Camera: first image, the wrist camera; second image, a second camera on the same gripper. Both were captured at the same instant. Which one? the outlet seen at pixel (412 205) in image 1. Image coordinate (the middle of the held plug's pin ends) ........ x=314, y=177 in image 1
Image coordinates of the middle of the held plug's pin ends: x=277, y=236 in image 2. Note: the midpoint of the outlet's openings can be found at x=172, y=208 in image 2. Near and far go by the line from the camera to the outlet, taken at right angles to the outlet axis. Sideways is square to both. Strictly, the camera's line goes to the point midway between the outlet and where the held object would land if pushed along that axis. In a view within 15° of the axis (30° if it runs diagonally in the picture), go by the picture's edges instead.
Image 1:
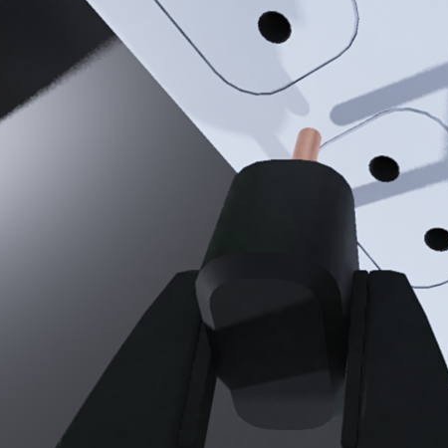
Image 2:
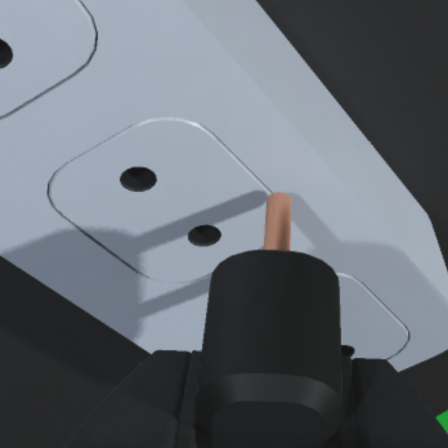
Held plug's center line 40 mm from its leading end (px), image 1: x=279, y=339
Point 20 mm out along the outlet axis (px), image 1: x=391, y=272
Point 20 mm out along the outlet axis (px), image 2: x=176, y=303
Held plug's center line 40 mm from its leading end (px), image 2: x=267, y=440
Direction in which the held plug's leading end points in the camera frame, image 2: [0.01, -0.64, 0.77]
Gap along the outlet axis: 2.8 mm
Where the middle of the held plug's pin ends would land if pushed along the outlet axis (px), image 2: x=275, y=225
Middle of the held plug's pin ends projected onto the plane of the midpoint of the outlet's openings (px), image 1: x=318, y=169
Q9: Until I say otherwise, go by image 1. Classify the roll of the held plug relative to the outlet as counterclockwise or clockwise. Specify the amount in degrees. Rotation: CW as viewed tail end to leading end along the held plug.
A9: Clockwise, 34 degrees
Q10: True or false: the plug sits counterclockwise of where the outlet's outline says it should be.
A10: False.
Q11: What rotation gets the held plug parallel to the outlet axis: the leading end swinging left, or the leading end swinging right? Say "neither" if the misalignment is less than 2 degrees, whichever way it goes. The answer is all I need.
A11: Right
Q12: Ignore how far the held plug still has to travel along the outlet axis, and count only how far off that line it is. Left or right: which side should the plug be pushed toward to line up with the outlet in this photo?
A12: right
